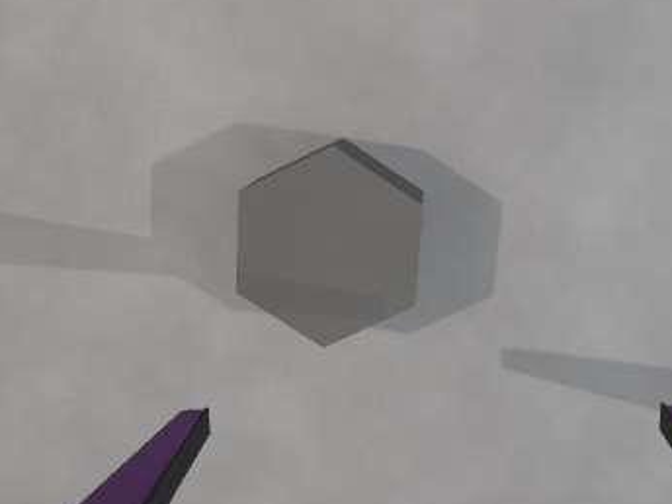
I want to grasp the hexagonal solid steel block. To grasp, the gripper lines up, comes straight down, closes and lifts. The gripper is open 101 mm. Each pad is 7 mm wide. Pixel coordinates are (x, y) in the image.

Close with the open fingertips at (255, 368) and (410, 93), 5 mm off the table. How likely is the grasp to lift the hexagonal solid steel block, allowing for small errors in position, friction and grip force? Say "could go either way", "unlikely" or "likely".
likely
